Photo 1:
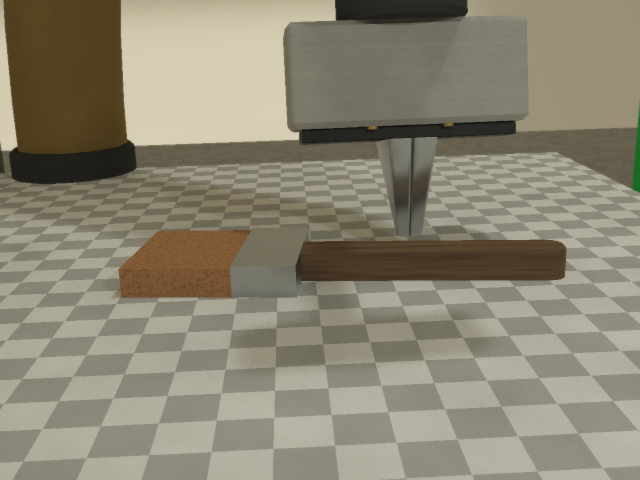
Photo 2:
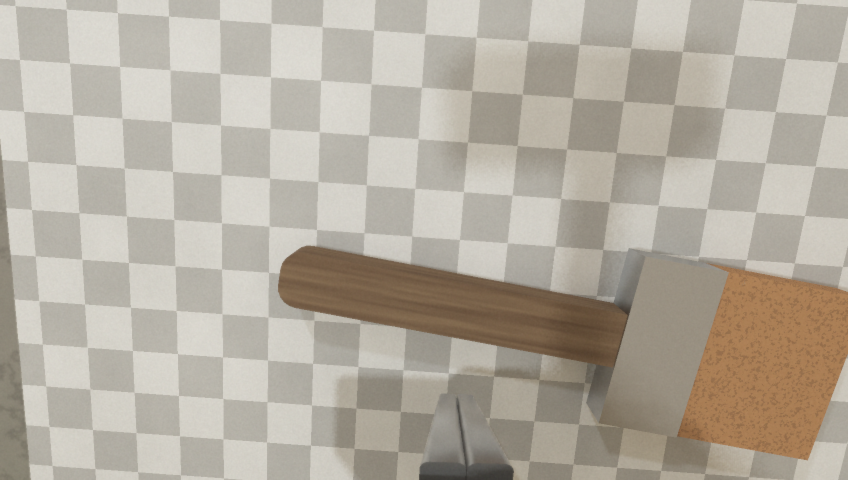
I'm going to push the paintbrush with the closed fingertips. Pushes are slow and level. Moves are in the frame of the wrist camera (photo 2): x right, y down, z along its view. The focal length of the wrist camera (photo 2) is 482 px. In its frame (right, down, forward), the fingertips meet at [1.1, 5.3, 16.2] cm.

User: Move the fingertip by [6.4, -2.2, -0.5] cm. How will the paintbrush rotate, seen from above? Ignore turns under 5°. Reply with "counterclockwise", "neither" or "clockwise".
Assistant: neither
